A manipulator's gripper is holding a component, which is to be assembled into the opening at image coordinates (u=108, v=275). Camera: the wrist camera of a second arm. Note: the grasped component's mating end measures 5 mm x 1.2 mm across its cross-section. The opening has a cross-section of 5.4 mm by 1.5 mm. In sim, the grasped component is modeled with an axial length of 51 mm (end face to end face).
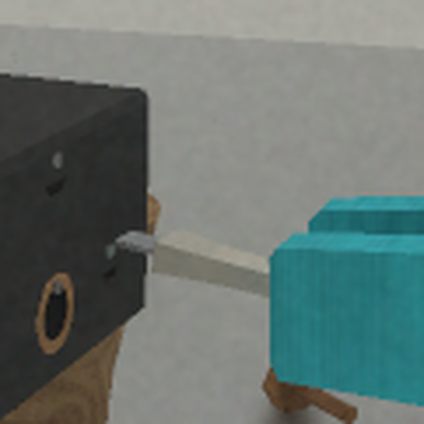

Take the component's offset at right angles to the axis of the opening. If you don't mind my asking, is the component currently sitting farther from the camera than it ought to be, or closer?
closer
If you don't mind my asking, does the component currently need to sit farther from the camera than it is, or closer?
farther
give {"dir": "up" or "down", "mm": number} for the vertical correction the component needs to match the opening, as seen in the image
{"dir": "down", "mm": 5.1}
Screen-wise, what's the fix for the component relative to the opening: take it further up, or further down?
Take it further down on the screen.
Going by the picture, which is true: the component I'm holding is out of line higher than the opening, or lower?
higher
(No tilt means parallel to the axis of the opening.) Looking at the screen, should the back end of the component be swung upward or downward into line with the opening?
upward
